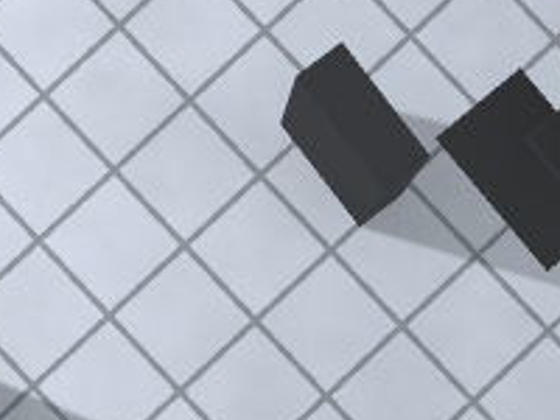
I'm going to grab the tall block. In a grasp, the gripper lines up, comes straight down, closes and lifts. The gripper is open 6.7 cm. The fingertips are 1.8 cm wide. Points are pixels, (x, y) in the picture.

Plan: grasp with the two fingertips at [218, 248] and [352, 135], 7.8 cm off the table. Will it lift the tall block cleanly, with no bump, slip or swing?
No.
